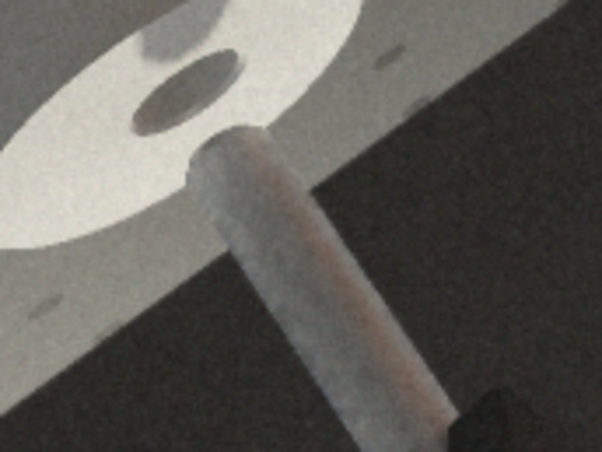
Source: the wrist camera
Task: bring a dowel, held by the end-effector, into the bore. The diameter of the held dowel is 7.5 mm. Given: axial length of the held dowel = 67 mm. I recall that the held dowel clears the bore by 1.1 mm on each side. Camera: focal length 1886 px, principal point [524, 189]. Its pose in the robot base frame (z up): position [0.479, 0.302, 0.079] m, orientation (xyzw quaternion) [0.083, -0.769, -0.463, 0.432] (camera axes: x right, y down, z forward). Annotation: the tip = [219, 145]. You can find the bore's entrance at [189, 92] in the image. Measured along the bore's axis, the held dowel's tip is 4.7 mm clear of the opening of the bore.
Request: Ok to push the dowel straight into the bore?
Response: Yes. It's lined up and straight, so guide it straight in.
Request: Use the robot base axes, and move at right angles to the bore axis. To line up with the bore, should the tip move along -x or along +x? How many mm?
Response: +x, 0.1 mm
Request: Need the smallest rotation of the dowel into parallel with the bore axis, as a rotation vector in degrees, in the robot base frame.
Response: [0, -2, 0]
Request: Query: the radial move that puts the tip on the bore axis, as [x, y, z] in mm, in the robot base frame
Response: [0.1, -0.8, 0.0]
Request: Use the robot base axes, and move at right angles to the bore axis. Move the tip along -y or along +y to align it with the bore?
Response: -y
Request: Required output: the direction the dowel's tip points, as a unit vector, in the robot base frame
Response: [-0.04, 0.00, -1.00]
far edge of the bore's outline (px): [201, 109]
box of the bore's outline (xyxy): [136, 53, 241, 131]
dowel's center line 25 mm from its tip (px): [396, 410]
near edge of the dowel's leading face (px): [212, 136]
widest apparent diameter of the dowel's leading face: 69 px
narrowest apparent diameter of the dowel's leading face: 23 px
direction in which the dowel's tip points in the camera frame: [-0.56, -0.79, 0.23]
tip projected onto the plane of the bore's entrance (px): [186, 98]
